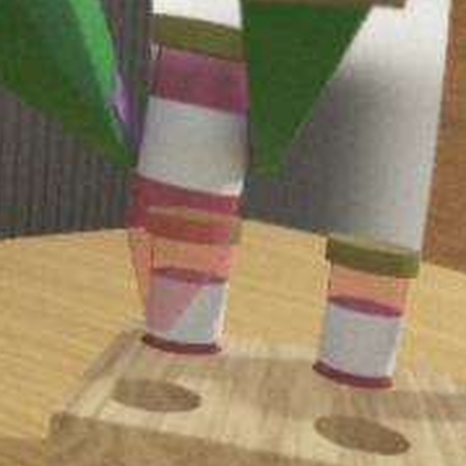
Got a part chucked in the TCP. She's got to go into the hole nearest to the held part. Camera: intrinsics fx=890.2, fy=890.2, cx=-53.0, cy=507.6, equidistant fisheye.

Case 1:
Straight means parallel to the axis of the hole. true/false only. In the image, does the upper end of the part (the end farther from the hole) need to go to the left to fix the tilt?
true
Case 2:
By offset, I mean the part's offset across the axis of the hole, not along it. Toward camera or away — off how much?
5.7 mm toward the camera.
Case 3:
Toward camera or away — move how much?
5.7 mm away from the camera.
